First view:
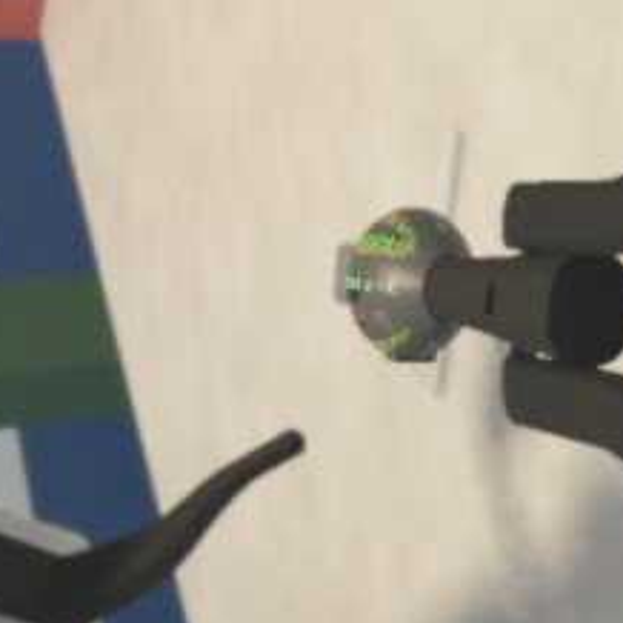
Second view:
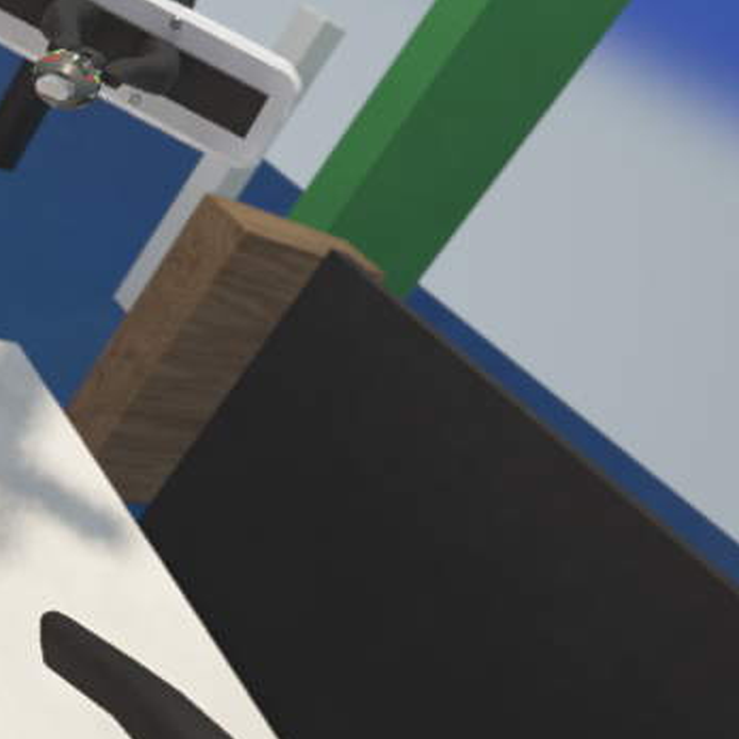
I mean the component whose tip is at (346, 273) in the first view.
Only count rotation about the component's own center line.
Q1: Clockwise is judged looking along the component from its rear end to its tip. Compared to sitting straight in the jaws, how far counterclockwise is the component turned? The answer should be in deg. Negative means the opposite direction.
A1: -4
